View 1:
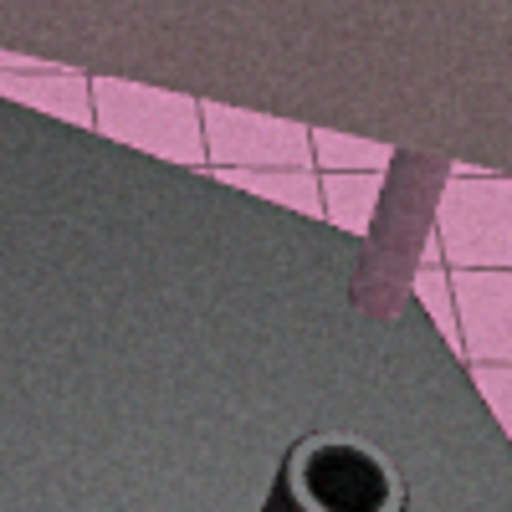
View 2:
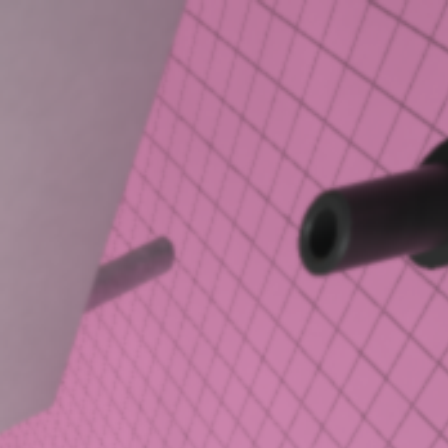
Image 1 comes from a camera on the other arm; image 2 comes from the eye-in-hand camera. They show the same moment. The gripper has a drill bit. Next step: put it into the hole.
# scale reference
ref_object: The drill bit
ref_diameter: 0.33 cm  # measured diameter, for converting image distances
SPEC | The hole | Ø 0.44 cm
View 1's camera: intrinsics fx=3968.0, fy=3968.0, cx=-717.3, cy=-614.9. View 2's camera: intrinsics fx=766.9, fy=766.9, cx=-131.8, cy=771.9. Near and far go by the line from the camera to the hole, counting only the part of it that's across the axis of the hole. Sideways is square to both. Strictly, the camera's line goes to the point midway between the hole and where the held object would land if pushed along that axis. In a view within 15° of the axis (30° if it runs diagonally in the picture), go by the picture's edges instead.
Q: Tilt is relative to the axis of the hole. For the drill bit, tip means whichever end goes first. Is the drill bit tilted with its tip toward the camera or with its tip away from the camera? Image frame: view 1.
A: It's tilted 14° with its tip toward the camera.
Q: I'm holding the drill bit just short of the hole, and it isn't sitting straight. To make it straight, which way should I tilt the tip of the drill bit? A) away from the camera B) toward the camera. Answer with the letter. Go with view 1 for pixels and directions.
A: A
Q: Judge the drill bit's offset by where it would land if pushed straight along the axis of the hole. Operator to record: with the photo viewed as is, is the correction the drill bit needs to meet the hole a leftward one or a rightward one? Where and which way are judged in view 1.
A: Rightward
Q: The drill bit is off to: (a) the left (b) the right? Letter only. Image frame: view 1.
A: a
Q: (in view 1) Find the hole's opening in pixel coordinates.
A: (345, 481)
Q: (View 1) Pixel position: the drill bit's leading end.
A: (374, 303)
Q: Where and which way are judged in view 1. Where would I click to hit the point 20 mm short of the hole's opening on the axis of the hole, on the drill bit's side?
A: (426, 297)
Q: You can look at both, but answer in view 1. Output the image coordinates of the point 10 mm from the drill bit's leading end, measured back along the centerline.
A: (418, 171)
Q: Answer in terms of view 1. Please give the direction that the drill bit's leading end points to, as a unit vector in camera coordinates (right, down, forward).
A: [-0.11, 0.86, 0.51]
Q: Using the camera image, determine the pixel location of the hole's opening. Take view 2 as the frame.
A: (319, 235)
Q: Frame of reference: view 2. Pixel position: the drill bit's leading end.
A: (165, 253)
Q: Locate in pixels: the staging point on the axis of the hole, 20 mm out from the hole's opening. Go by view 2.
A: (140, 278)
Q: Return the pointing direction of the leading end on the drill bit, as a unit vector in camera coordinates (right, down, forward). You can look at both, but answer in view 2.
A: [0.86, -0.49, 0.12]
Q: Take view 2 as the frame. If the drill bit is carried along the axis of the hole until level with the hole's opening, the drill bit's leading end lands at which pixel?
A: (334, 212)
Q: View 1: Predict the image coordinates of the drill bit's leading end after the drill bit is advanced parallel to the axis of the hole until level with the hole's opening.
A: (303, 470)
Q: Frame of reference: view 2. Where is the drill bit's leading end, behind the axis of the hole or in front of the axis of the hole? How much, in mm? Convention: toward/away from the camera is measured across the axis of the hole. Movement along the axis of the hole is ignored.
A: 1.9 mm in front
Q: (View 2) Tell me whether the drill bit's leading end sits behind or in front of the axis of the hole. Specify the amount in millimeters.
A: 1.9 mm in front
